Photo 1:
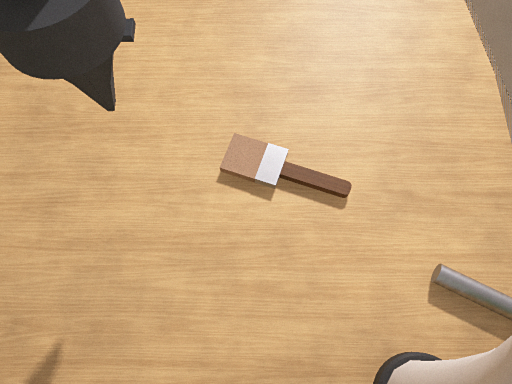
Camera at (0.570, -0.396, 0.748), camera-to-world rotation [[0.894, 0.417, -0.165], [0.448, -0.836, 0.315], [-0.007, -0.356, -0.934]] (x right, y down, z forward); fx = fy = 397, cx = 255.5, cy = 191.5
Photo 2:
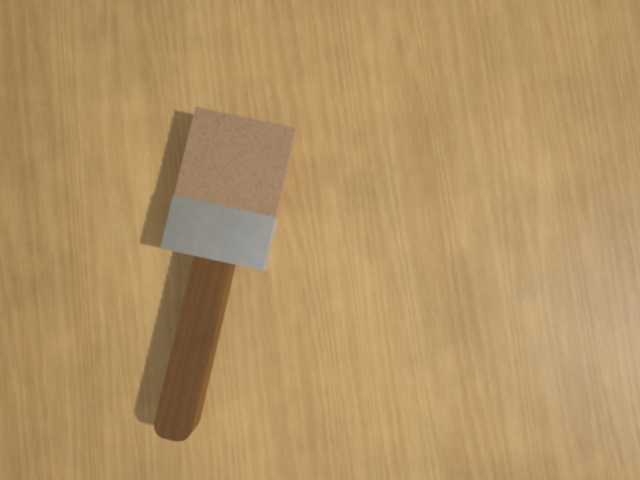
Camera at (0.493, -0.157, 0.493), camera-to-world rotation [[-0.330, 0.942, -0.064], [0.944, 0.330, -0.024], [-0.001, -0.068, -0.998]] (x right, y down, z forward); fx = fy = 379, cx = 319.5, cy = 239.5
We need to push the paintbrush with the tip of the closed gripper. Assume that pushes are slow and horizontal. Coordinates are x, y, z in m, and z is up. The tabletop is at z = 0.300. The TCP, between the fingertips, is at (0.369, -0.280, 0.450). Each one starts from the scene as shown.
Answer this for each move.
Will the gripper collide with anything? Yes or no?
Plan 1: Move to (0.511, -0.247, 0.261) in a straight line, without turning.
Yes
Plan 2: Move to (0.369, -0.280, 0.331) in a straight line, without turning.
No
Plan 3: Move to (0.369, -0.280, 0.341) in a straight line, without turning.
No
